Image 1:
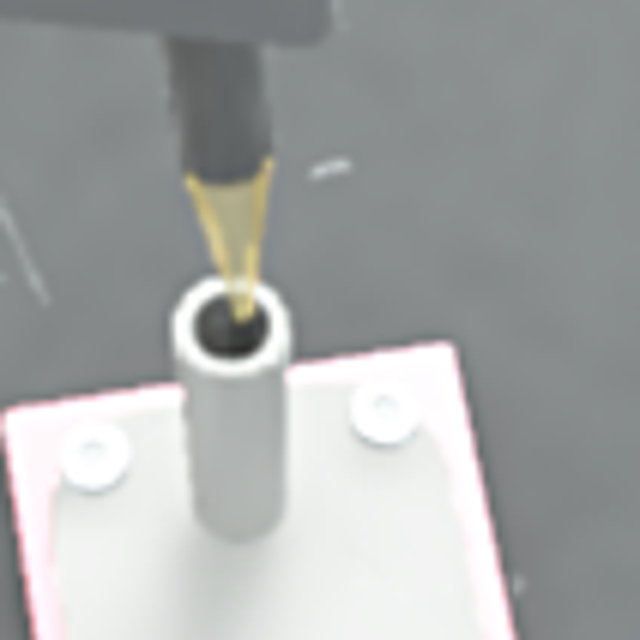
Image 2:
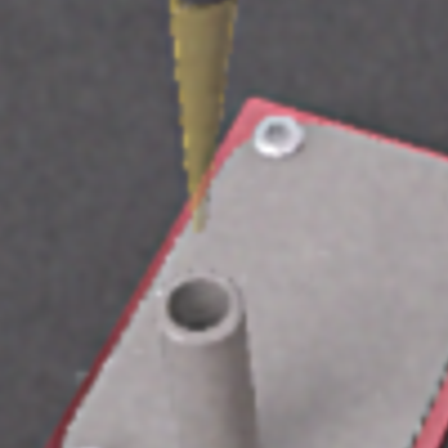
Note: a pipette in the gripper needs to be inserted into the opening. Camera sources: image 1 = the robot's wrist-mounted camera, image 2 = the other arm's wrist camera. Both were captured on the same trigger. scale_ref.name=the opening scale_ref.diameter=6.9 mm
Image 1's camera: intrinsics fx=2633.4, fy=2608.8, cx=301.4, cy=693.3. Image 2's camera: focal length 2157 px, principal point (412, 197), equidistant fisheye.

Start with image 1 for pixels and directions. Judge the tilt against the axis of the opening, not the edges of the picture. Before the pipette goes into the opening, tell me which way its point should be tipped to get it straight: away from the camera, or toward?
Toward
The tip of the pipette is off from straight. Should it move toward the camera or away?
toward
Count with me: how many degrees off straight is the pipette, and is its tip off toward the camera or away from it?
8 degrees, away from the camera.
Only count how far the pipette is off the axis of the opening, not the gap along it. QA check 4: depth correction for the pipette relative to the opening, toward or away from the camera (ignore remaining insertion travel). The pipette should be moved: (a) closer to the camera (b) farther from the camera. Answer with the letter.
b
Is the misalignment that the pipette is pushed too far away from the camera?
No
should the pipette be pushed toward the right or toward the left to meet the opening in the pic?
toward the left
